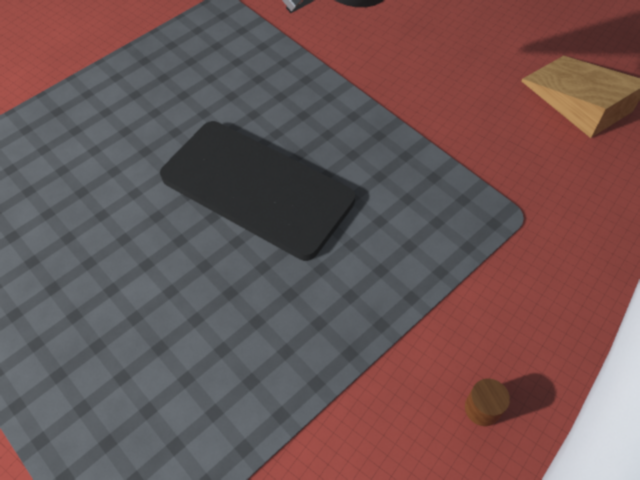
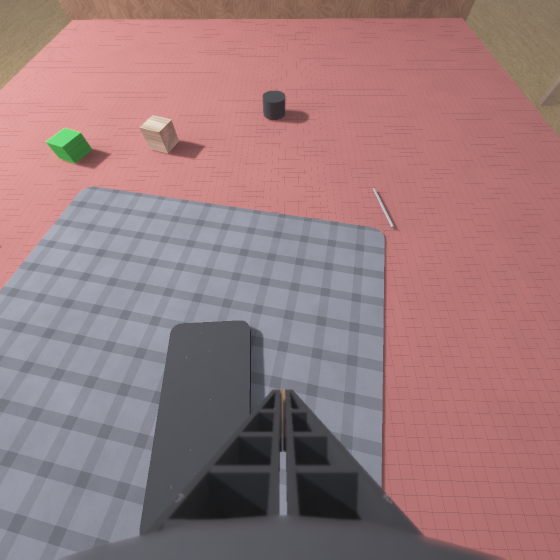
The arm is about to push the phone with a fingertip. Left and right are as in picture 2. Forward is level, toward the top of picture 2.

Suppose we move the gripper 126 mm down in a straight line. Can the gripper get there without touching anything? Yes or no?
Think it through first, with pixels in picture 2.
Path of the gripper's tip: (282, 395) to (282, 410)
Height above the table: 144 mm to 18 mm
Nothing is in the way.
Answer: Yes
